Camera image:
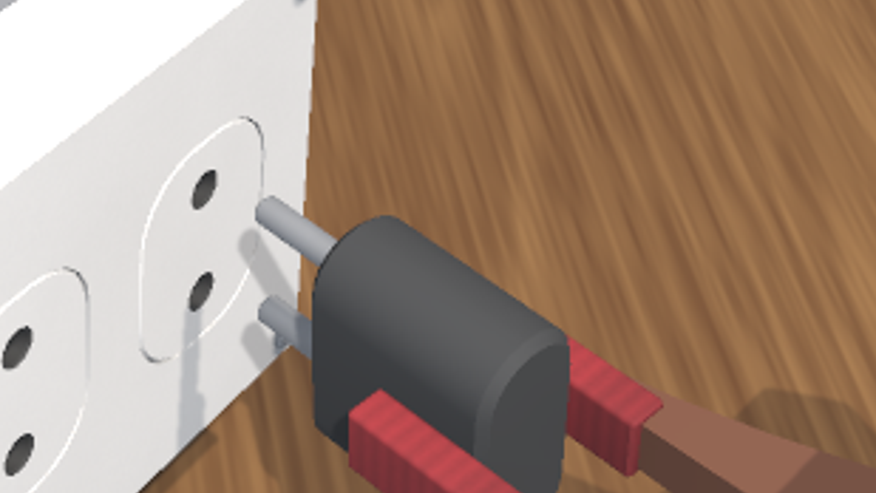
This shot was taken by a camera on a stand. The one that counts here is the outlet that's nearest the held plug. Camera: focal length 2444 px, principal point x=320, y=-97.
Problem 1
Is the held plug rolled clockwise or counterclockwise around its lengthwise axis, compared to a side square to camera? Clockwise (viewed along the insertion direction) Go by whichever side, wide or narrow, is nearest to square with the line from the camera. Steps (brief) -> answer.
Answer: Across its tip, its midline runs from x=254, y=265 to x=276, y=250
Square to the camera, that would run from x=256, y=270 to x=273, y=245
So it's rolled about 35° clockwise
Answer: clockwise

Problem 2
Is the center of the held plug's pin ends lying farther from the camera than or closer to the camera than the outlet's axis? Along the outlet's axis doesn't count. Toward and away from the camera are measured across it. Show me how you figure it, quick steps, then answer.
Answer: Tip at x=265, y=258, outlet at x=202, y=241
Gap along the axis ≈ 12.5 mm
Pushed straight in, it lands at x=193, y=222
Its miss has a component of 17.0 px closer to the camera
Scale that way ≈ 3.1 px/mm
Offset = 17.0 / 3.1 = 5.5 mm
Answer: closer

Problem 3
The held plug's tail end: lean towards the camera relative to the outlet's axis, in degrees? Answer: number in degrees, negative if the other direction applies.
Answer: 8

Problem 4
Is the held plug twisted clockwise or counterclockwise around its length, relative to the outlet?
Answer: counterclockwise

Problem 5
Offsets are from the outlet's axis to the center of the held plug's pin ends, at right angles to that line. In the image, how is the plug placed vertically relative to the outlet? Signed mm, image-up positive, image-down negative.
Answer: +1.8 mm

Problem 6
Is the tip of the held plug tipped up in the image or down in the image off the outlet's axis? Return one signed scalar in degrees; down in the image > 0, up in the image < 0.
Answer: -8

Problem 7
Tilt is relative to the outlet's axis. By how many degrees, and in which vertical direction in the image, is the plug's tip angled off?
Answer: 8° up

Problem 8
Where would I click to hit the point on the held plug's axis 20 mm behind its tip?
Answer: x=367, y=332

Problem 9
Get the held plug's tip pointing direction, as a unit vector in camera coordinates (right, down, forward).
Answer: [-0.70, -0.42, 0.58]

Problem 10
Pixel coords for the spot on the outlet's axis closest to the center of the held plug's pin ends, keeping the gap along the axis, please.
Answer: x=274, y=276

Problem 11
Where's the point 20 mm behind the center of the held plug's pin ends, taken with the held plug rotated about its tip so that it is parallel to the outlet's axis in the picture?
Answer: x=385, y=317

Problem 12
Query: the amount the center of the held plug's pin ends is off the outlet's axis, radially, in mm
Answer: 5.8
